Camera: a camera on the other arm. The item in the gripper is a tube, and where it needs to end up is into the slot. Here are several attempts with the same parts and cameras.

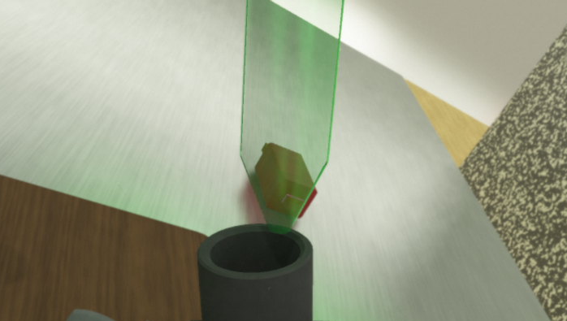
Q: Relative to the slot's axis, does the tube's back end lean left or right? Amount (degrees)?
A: Right, 4.5°

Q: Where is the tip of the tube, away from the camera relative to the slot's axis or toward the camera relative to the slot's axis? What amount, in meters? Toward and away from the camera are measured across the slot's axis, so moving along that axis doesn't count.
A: Away, 0.004 m
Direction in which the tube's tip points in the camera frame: [-0.08, 0.93, 0.36]

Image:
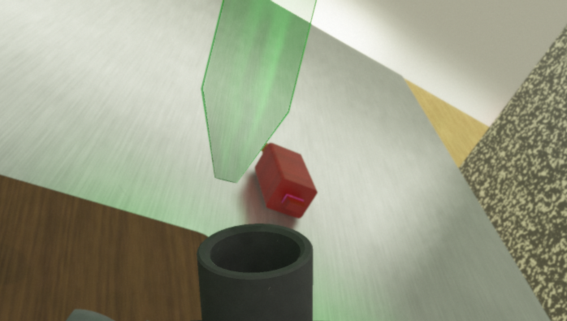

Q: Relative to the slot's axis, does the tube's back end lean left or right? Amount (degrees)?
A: Right, 16.3°

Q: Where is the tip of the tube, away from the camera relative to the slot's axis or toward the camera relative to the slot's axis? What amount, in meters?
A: Away, 0.002 m
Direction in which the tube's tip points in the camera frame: [-0.24, 0.97, 0.02]

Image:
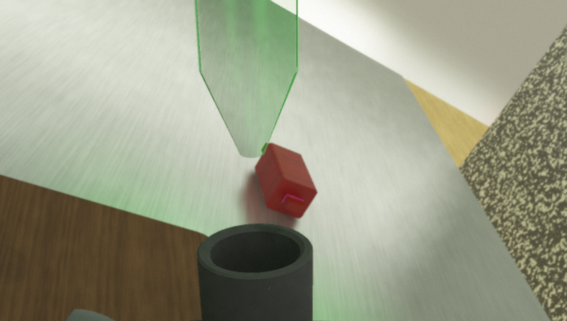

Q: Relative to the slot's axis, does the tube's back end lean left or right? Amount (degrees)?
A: 0.0°

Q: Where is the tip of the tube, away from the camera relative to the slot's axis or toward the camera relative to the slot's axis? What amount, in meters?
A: 0.000 m
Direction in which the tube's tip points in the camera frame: [-0.01, 0.92, 0.39]

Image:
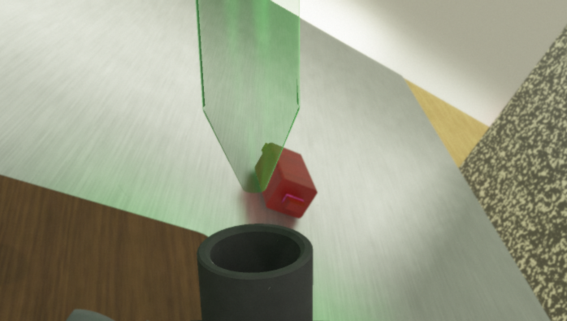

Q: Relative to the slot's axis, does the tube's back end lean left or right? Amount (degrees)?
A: 0.0°

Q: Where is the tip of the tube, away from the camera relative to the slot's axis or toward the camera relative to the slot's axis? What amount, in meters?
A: 0.000 m
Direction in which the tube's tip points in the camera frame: [-0.01, 0.92, 0.39]

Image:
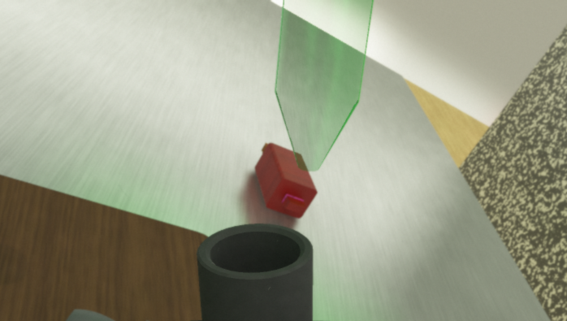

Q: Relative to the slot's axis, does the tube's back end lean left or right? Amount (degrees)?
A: Right, 6.2°

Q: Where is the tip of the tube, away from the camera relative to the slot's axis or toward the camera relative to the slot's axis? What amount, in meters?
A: Away, 0.012 m
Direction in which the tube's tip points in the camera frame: [-0.11, 0.93, 0.35]

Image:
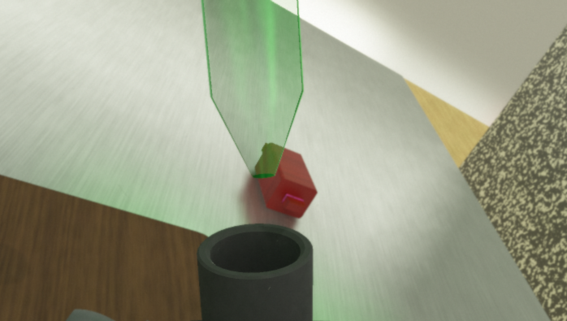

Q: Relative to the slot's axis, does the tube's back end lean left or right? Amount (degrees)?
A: Left, 2.7°

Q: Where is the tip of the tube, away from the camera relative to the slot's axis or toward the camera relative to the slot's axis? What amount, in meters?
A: Away, 0.002 m
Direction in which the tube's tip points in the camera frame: [0.06, 0.97, 0.23]

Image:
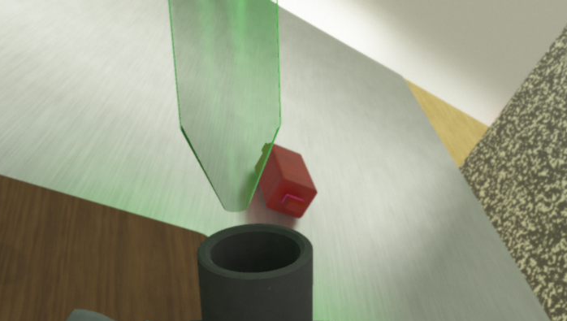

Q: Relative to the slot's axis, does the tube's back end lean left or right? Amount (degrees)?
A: Left, 0.6°

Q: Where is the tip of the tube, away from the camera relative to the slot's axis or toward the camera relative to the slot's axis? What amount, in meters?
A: Toward, 0.005 m
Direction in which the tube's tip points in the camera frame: [0.01, 0.93, 0.38]

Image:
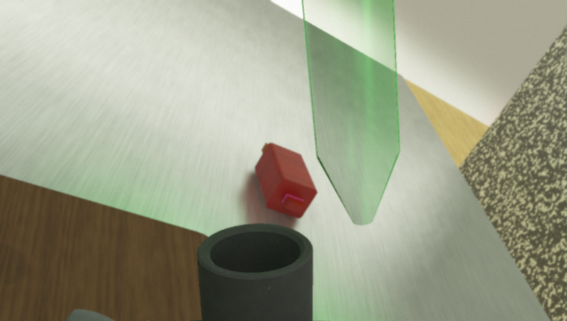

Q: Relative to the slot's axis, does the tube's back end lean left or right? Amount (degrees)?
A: Left, 5.7°

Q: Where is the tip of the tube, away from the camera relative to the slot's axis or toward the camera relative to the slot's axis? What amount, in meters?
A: Away, 0.011 m
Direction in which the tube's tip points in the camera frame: [0.09, 0.93, 0.36]
